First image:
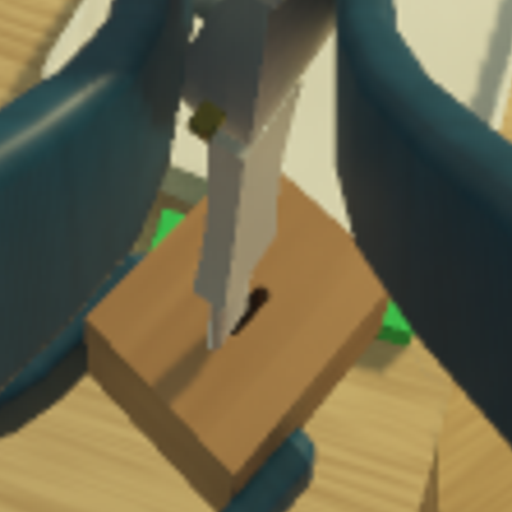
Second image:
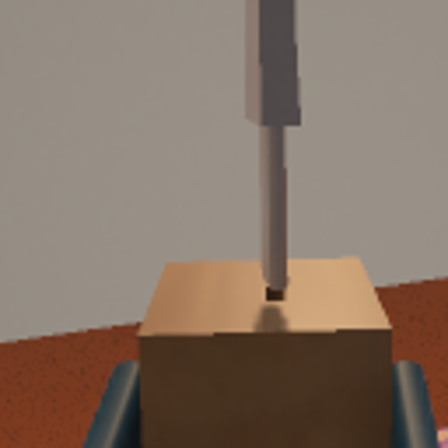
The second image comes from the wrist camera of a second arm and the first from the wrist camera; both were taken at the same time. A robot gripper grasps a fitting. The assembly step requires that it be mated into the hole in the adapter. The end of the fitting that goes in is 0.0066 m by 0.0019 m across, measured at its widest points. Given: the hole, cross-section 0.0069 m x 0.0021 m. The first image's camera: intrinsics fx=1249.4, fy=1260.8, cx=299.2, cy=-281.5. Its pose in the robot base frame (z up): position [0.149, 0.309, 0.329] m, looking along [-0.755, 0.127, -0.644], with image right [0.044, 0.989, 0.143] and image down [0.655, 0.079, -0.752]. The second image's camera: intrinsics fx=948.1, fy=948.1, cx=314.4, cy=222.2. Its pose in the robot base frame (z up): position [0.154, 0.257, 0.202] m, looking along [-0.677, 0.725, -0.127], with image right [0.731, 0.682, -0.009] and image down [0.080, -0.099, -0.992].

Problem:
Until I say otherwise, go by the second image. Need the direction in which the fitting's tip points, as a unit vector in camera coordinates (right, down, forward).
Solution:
[0.01, 0.98, 0.19]
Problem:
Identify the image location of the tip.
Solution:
(274, 282)
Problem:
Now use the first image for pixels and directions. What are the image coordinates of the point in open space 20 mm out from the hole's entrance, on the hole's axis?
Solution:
(259, 233)
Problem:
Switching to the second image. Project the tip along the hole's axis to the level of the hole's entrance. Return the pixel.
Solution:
(274, 302)
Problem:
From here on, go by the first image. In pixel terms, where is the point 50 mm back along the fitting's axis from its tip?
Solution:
(257, 98)
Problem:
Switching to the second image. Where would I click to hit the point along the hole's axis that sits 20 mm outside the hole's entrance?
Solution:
(272, 107)
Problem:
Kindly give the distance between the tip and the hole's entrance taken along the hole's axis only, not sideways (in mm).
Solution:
2.2 mm
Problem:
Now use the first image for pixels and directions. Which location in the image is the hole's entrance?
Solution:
(247, 309)
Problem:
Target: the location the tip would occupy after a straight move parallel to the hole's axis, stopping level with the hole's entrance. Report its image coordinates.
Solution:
(225, 332)
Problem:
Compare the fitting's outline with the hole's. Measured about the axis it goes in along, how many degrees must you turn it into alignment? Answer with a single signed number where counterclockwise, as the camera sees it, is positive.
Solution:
-9 degrees
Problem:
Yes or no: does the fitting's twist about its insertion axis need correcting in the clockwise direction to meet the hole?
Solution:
Yes
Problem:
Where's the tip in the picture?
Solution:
(226, 325)
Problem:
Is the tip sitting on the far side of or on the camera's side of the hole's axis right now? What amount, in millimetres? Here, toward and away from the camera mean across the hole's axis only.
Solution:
camera's side, 2.9 mm
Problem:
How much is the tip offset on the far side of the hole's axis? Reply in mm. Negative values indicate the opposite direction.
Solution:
-2.9
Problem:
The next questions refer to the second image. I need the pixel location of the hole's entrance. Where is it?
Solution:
(275, 293)
